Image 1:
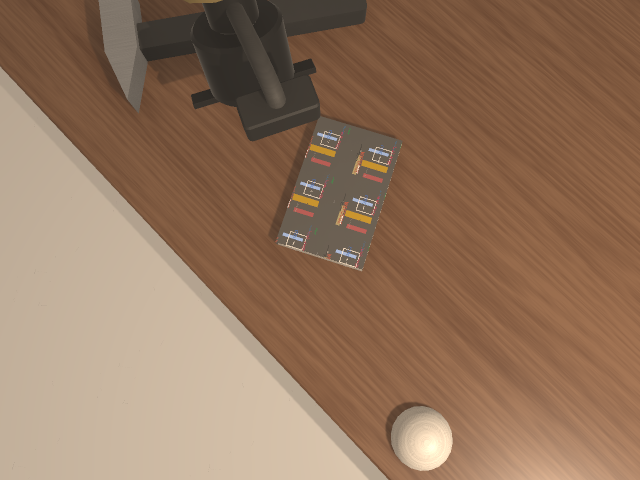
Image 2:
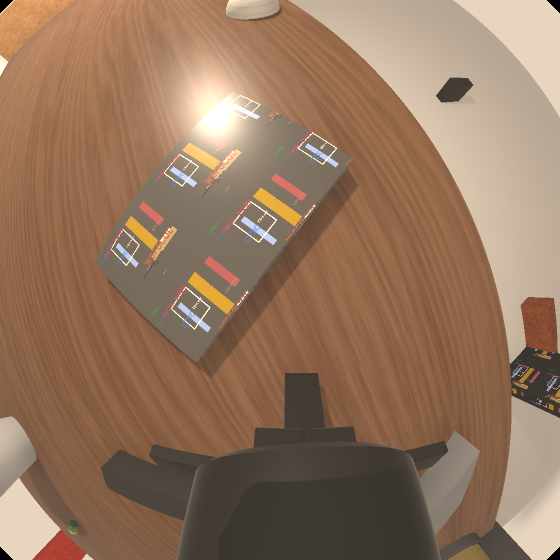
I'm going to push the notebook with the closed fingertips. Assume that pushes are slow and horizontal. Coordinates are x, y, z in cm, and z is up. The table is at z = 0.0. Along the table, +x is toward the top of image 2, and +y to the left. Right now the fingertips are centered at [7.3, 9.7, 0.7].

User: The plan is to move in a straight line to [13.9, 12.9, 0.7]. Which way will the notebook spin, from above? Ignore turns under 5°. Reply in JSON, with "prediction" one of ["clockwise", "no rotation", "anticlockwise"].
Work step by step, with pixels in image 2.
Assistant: The push goes from [300, 382] to [234, 248].
In image 2, it goes mostly up.
The center of mass is at [211, 208].
The push's line passes through the center of mass.
Pushing up, through the center of mass, slides it with almost no turn.
Answer: {"prediction": "no rotation"}
